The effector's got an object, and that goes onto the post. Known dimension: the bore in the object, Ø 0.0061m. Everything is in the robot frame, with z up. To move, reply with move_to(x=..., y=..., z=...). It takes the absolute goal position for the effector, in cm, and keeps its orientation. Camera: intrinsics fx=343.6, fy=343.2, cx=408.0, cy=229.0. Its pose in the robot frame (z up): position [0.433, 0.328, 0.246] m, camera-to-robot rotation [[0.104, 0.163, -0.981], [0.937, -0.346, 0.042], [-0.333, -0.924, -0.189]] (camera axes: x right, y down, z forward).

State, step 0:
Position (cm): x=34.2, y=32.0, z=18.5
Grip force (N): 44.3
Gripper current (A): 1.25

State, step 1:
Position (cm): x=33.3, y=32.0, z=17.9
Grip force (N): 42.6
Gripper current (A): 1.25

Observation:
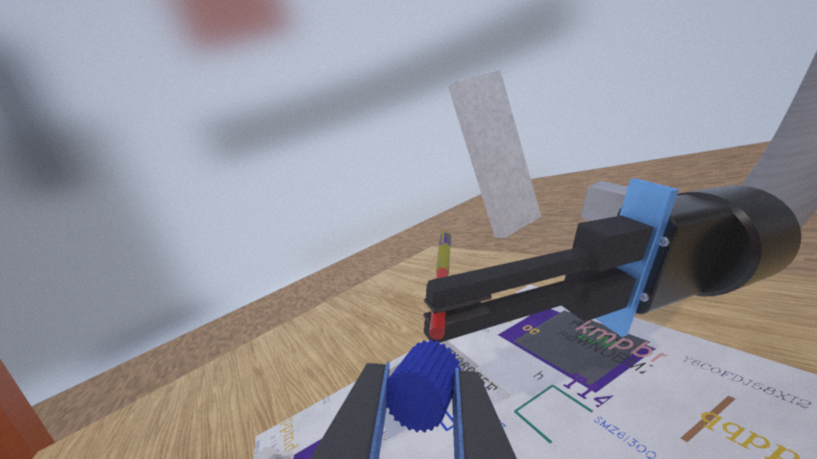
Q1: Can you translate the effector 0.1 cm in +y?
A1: move_to(x=33.3, y=32.1, z=17.9)
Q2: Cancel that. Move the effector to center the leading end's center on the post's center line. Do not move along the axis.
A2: move_to(x=33.3, y=32.1, z=18.0)
